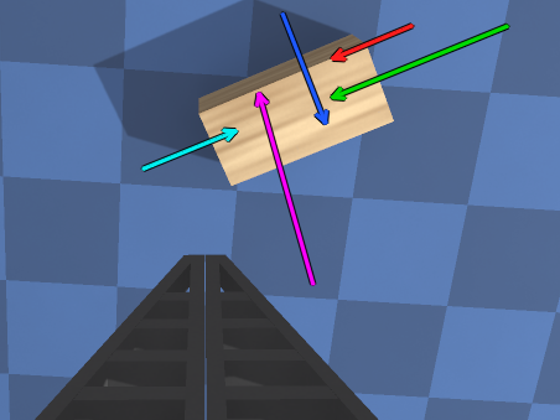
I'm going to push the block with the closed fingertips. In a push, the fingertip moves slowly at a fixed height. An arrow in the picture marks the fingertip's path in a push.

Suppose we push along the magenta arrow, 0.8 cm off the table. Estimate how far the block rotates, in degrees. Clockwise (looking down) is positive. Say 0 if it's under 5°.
36

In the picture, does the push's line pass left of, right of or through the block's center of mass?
Left of it

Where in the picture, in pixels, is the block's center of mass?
(292, 109)

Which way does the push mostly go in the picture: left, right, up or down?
up

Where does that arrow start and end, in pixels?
From (312, 283) to (259, 94)
